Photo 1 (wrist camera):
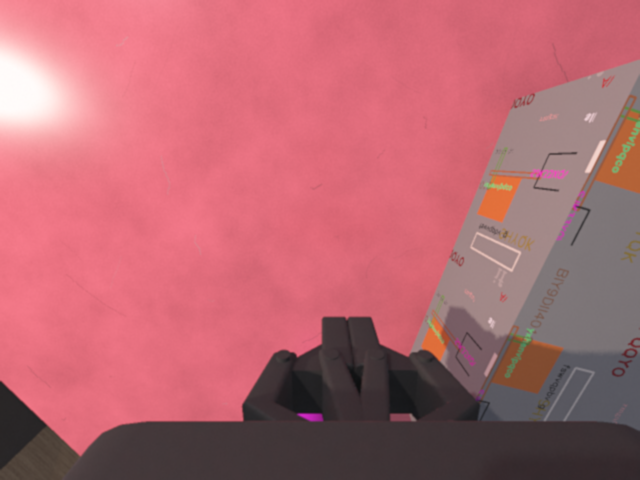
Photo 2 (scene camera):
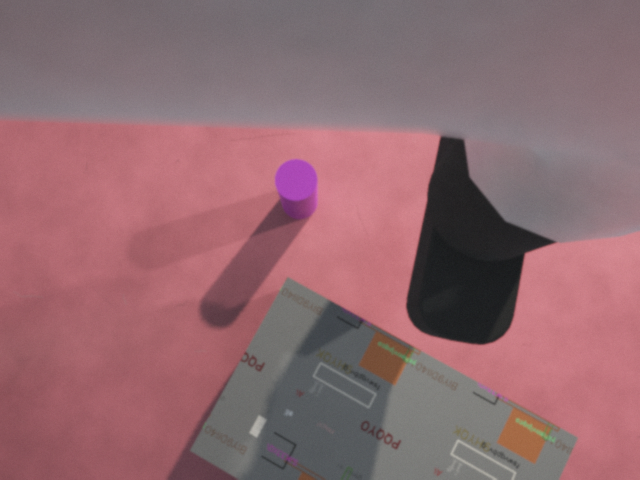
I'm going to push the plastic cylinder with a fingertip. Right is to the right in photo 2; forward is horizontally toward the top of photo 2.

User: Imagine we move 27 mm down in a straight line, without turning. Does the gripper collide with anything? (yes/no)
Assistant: no
